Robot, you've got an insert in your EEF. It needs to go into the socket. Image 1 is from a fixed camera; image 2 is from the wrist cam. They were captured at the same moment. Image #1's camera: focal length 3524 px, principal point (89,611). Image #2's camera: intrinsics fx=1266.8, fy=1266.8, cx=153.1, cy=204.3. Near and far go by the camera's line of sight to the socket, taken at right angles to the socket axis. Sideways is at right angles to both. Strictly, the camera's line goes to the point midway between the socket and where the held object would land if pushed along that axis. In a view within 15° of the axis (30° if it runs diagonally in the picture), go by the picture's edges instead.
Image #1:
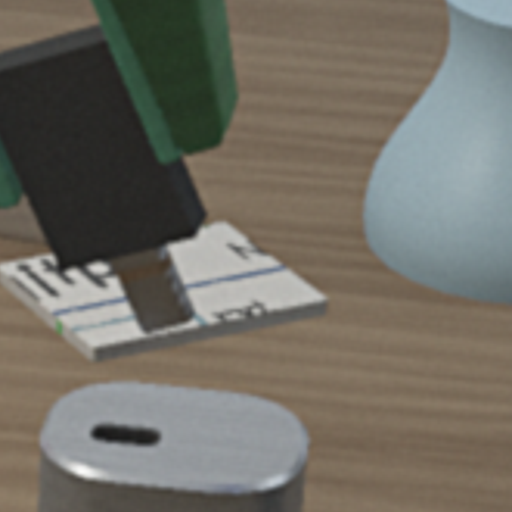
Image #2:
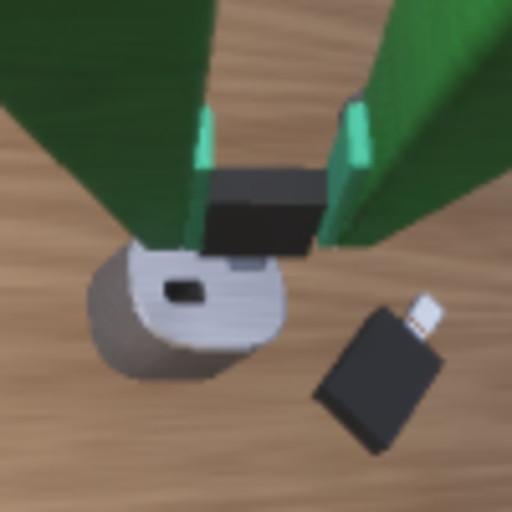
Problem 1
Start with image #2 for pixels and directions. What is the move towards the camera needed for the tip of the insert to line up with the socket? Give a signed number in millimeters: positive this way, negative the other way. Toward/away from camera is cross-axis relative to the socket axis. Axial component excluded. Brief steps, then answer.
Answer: Image #2: tip at (246,262), socket at (184,291)
Image #1: tip at (168,323), socket at (125,434)
Let g be the gap along the axis, d the offset away from image #2's camera, and s the offset downward in image #2
s ≈ 2.1 mm
In image #2 it looks 9.6 mm out along the axis: 0.56 g + 0.83 d - 0.01 s = 9.6
In image #1 it looks 11.2 mm out along the axis: 0.89 g + 0.22 d - 0.41 s = 11.2
Solving: g = 12.8 mm, d = 2.9 mm
Final answer: 2.9
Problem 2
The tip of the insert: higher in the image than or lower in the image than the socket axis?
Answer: lower
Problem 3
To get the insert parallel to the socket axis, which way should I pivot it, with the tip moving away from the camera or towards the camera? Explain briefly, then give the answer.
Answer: Tip at (246,262)
30 mm back along its center line: (266,188)
If it were straight, that would be at (362,174)
The difference has a component of 68.9 px towards the camera
At about 6.1 px/mm, that's 68.9 / 6.1 = 11.3 mm
Its tail end leans asin(11.3 / 30) = 22° that way, so its tip points away from the camera
Final answer: towards
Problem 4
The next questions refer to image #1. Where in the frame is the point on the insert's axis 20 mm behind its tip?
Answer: (91,147)
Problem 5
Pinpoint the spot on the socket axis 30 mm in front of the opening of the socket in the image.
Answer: (141,157)
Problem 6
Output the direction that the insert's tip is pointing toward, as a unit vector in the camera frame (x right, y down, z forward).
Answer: [0.38, 0.80, 0.46]
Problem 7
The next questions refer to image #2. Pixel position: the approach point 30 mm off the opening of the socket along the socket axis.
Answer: (285,212)
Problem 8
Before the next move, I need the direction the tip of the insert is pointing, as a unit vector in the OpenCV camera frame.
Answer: [-0.01, 0.34, 0.94]
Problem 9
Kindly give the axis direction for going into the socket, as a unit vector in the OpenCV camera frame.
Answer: [-0.42, 0.40, 0.81]
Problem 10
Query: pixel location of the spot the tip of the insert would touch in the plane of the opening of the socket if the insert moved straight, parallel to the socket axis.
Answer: (206,292)
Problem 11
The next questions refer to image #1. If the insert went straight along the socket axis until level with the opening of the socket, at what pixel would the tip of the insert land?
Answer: (161,439)
